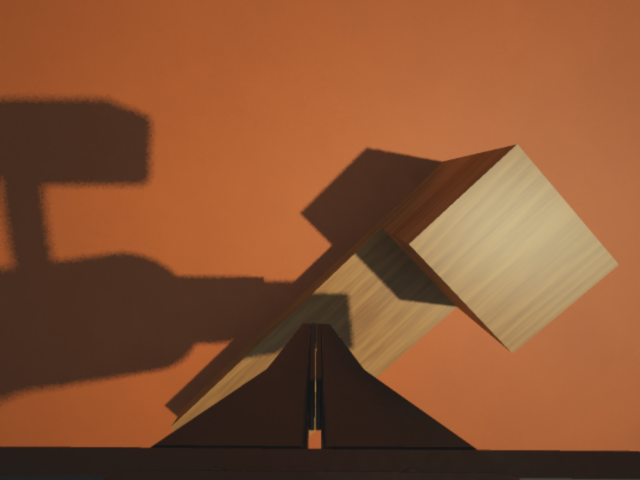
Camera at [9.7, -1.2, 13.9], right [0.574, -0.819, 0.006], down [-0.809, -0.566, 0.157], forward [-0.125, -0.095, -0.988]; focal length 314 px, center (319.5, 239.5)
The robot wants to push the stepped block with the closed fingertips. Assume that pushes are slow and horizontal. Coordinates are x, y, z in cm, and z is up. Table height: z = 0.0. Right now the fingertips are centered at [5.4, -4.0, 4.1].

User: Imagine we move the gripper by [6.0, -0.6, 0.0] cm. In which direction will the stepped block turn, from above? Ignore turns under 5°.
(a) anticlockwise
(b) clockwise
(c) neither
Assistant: b
